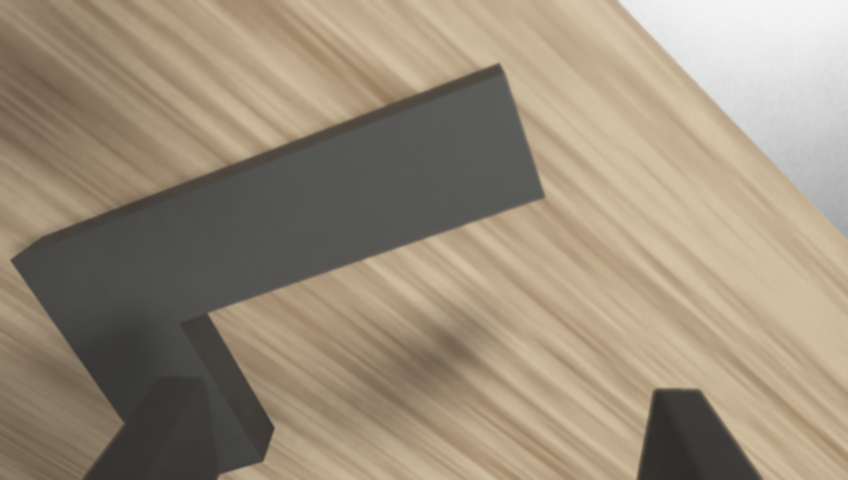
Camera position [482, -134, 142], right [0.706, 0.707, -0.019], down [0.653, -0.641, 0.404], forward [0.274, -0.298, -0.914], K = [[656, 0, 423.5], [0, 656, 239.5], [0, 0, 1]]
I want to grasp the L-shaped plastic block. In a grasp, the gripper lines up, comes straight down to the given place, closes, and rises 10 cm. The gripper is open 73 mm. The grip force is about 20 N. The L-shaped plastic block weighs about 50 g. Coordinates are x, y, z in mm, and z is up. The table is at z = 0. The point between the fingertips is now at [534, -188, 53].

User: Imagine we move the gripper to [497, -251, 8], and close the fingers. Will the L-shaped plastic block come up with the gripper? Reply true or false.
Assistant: true

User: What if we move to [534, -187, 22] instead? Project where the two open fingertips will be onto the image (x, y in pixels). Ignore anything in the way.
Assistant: [260, 330] and [604, 338]

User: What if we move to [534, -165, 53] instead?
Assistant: [301, 349] and [760, 360]

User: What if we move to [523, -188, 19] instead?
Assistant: [223, 293] and [566, 301]

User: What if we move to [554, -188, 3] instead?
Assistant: [339, 339] and [634, 345]
